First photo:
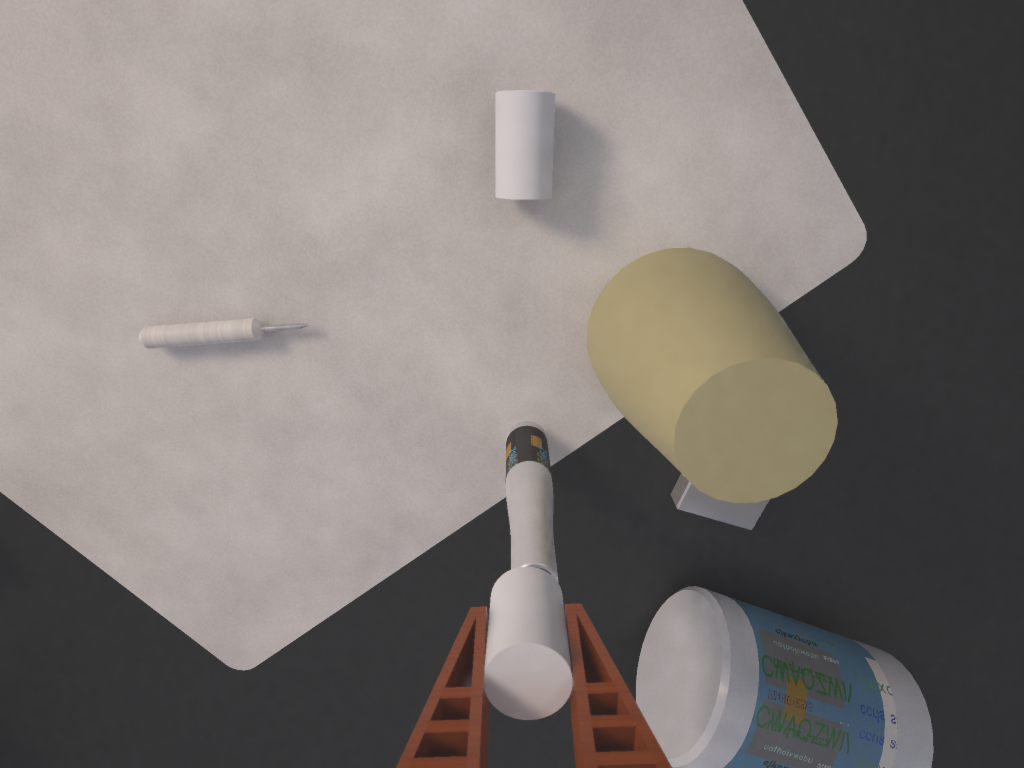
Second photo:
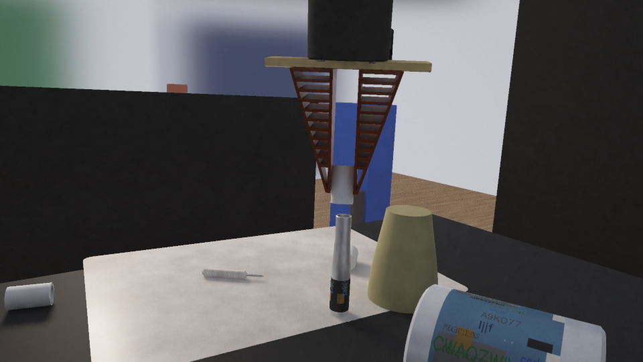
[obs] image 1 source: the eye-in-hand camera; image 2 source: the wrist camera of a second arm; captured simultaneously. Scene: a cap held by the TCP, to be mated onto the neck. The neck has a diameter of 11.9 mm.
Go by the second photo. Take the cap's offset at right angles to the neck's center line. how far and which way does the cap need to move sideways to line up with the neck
2 mm right
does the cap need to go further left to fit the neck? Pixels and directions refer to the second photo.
no
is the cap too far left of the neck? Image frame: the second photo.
yes
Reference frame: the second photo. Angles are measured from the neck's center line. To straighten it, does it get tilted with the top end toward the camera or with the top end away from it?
Top toward
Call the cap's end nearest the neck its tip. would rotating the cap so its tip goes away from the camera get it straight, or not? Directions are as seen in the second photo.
yes
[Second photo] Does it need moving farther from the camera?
No.
